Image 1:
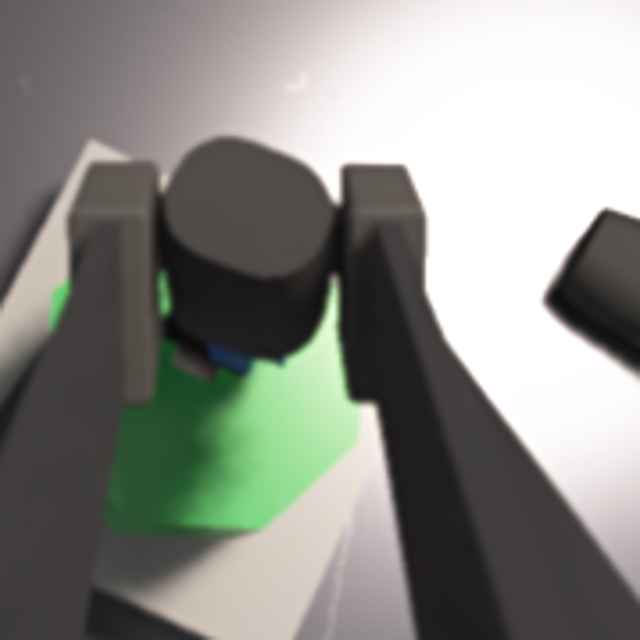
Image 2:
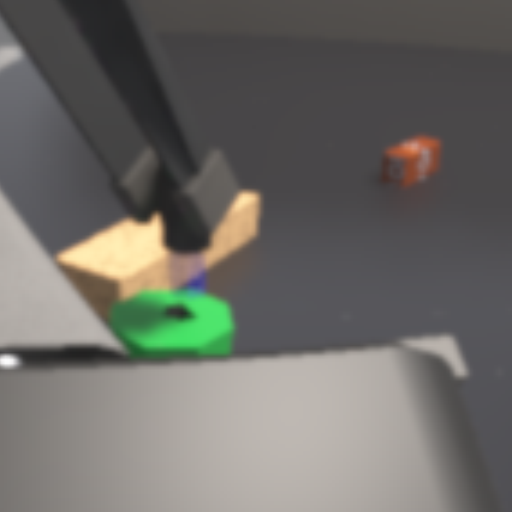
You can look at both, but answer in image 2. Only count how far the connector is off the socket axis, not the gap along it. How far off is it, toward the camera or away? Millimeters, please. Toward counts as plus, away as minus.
+2.8 mm
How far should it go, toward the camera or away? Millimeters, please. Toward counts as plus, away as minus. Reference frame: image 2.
-2.8 mm
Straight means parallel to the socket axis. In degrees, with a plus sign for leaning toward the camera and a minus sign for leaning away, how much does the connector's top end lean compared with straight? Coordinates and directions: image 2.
-8.1°
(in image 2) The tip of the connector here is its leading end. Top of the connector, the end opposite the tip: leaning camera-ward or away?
Away
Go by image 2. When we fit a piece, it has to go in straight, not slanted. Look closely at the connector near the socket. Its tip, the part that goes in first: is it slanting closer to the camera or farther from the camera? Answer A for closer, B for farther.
A
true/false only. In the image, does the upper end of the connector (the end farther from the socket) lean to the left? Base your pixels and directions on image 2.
true
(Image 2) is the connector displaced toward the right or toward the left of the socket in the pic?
toward the right
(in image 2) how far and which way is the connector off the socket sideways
2.1 mm right
